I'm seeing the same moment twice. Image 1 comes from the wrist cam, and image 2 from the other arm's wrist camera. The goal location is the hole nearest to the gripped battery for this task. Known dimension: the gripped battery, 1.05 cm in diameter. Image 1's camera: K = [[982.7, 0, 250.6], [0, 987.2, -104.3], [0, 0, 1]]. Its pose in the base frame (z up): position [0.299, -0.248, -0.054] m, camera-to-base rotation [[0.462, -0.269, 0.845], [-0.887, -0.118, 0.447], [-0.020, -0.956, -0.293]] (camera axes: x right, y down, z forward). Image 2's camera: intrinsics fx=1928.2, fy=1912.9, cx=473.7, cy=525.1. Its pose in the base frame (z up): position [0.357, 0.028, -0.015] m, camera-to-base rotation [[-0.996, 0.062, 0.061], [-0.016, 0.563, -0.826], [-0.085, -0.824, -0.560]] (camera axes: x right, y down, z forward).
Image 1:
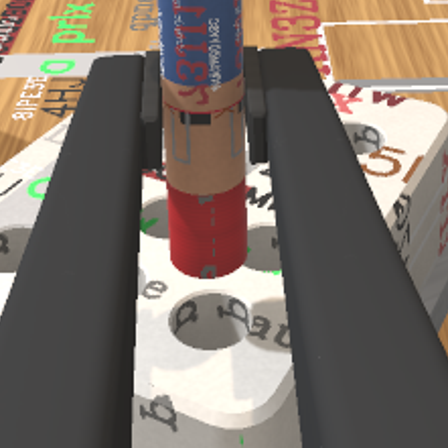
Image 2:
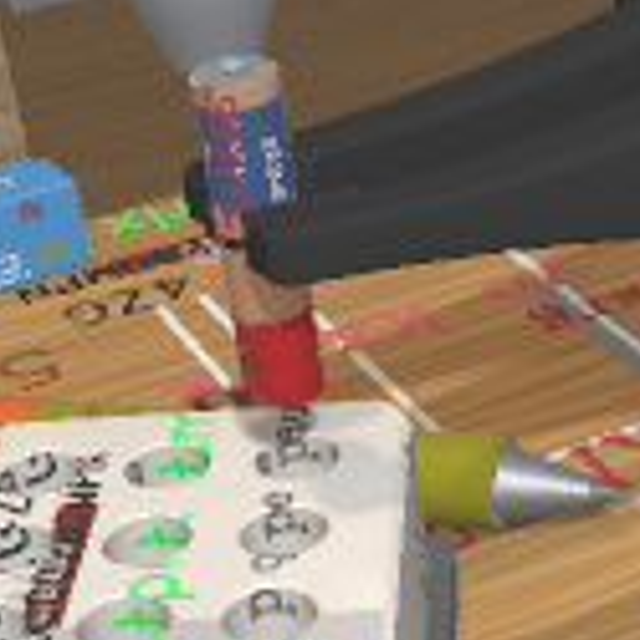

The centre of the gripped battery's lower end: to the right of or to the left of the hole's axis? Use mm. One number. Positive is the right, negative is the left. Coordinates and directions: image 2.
-0.1

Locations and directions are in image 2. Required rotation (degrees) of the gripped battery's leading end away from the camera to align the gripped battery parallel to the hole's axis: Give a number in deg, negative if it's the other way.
0
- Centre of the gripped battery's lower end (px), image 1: [209, 255]
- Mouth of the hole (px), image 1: [212, 318]
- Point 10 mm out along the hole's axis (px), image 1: [209, 256]
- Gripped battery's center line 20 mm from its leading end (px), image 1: [204, 123]
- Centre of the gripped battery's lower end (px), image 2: [285, 391]
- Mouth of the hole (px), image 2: [296, 455]
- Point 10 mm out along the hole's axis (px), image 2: [286, 391]
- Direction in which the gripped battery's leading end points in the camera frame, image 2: [0.09, 0.83, 0.56]
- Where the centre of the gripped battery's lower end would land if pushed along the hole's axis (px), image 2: [296, 456]
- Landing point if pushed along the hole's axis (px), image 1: [211, 317]
